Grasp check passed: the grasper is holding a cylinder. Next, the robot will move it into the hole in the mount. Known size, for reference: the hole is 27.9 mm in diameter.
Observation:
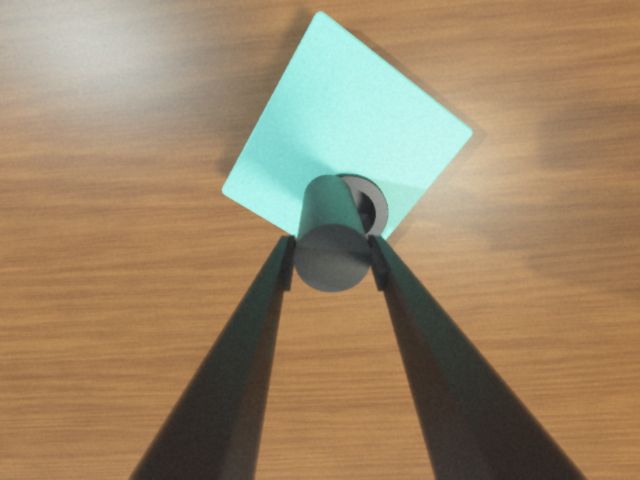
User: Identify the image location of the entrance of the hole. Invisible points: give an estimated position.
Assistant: [347, 215]
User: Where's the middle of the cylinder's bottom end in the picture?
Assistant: [327, 198]
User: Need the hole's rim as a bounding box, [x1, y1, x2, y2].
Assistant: [320, 188, 376, 241]
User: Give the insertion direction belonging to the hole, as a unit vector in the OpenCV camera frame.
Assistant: [0.02, -0.42, 0.91]
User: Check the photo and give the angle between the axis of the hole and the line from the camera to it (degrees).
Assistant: 21°
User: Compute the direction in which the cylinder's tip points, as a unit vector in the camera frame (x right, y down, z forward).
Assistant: [0.00, -0.41, 0.91]
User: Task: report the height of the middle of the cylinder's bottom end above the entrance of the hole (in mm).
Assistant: 6 mm
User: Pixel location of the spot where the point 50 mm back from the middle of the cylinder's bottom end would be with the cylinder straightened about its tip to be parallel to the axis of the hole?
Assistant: [327, 245]
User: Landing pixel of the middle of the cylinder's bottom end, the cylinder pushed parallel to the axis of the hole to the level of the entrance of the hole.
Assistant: [327, 194]
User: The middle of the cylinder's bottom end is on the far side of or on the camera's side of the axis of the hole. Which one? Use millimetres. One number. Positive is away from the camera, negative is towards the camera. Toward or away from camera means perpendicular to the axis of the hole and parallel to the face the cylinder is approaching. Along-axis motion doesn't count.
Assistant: -12
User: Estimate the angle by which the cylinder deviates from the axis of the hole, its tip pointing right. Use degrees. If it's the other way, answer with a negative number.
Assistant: -1
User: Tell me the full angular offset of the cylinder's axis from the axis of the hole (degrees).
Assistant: 1°
